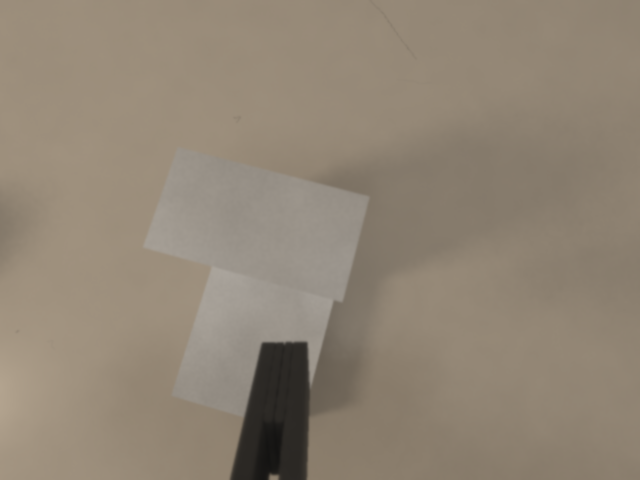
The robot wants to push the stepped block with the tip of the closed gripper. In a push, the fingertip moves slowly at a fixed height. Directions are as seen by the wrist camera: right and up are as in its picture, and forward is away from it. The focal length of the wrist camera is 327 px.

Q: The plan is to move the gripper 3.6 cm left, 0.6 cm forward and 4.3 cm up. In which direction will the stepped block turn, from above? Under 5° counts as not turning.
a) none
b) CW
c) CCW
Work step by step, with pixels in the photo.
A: The push goes from [286, 366] to [160, 204].
In the photo, it goes mostly up.
The center of mass is at [270, 272]. Projected to the push's height, it's at [252, 267].
The push's line passes left of the center of mass.
Pushing up, left of the center of mass, turns it clockwise.
Answer: b

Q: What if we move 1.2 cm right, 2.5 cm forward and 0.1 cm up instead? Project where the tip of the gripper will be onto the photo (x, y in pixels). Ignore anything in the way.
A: [328, 335]

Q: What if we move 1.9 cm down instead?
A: [286, 437]

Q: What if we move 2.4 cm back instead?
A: [273, 415]

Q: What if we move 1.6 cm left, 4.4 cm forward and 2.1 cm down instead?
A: [259, 376]

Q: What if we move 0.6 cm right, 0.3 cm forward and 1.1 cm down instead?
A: [310, 402]

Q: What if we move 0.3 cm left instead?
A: [277, 366]
